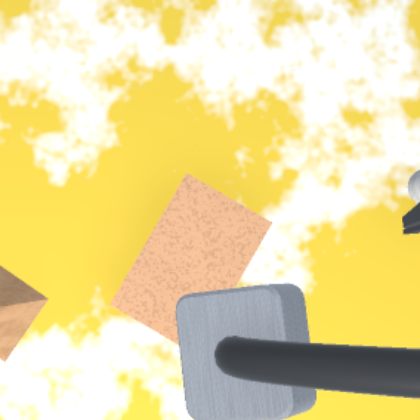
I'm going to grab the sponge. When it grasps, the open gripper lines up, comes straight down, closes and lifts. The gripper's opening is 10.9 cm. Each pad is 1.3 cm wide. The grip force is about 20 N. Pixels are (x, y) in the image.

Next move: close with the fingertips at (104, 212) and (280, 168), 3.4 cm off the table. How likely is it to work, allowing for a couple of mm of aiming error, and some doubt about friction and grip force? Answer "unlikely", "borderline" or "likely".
unlikely
